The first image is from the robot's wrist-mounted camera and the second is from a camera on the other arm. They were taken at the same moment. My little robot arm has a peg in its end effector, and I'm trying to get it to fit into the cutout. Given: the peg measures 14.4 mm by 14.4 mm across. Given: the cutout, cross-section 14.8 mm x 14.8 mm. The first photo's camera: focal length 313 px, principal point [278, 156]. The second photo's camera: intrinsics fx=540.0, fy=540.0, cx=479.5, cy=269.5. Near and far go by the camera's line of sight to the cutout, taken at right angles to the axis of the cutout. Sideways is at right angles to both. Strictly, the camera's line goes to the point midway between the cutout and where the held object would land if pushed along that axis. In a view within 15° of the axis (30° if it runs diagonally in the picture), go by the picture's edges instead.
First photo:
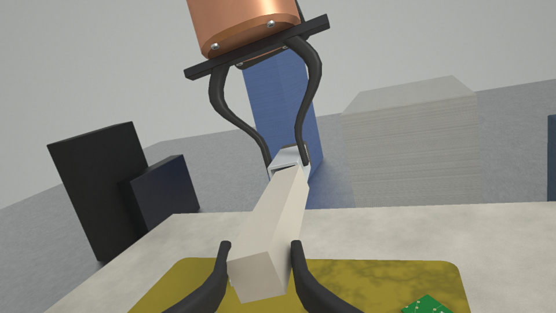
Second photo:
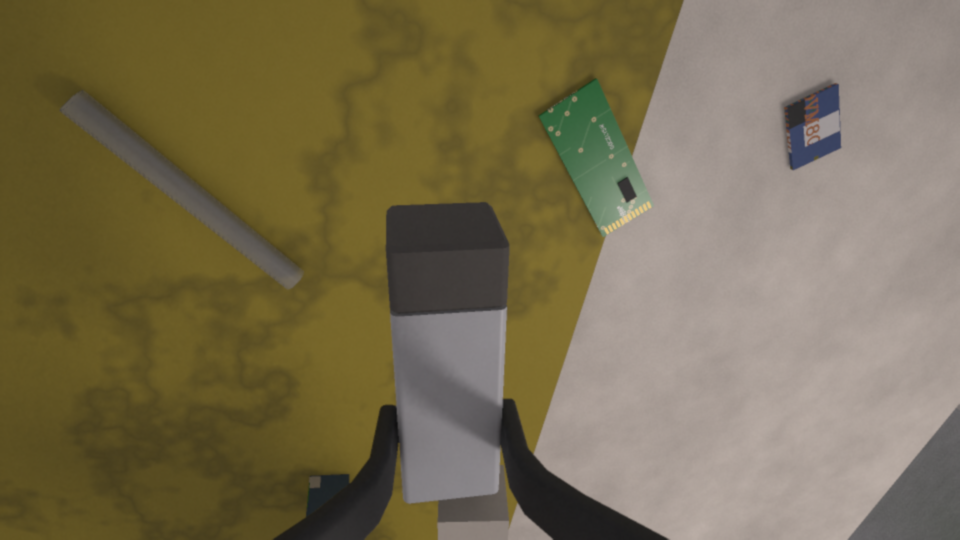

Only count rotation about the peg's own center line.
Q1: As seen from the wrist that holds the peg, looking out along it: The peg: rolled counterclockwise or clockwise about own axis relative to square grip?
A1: counterclockwise

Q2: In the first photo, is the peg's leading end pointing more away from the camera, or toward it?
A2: away

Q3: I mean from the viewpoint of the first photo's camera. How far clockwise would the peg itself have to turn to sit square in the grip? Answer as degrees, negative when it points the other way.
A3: +22.5

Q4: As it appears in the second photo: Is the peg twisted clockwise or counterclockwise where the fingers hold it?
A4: clockwise
